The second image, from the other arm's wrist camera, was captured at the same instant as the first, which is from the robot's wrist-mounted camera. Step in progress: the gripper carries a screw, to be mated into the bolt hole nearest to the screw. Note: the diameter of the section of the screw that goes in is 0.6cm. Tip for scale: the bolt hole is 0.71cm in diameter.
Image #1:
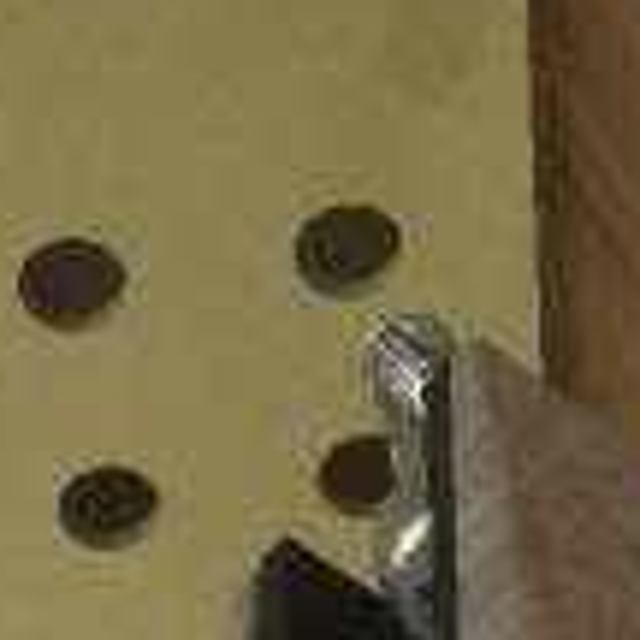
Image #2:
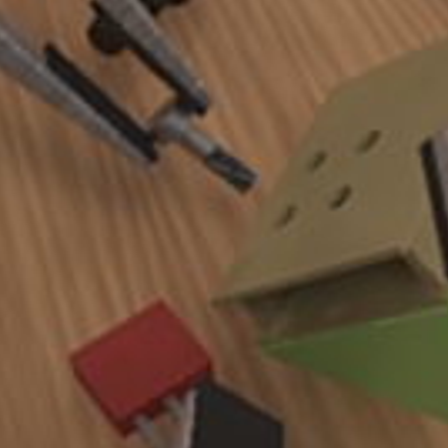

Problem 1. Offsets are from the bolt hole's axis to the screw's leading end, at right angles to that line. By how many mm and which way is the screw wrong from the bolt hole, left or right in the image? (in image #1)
2.4 mm right
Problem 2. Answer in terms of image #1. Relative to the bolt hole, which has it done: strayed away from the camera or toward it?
away
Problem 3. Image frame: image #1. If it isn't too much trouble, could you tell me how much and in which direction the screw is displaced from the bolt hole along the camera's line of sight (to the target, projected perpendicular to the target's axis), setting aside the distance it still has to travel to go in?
1.7 mm away from the camera
